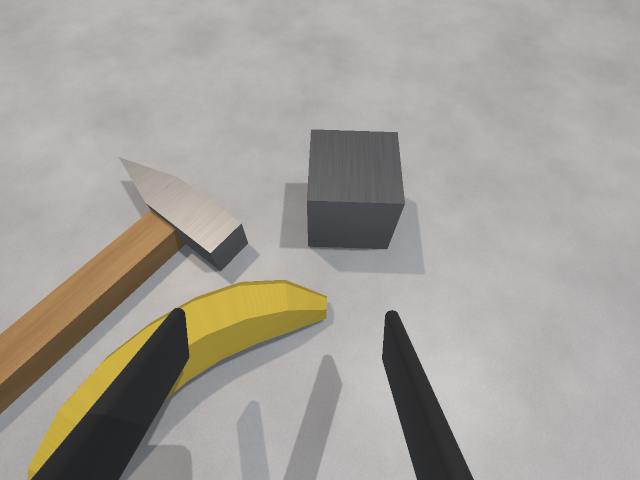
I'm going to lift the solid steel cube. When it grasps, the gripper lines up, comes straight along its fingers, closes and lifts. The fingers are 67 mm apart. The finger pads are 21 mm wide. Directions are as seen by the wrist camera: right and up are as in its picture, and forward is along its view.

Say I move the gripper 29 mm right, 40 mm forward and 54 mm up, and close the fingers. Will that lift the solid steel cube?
Yes.
